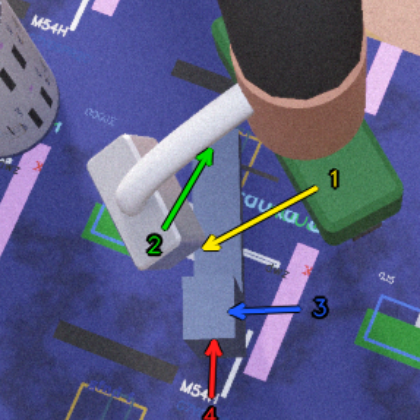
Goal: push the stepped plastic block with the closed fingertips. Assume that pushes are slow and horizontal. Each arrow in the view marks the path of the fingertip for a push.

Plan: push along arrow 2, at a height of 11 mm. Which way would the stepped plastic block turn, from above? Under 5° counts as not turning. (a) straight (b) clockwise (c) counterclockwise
b
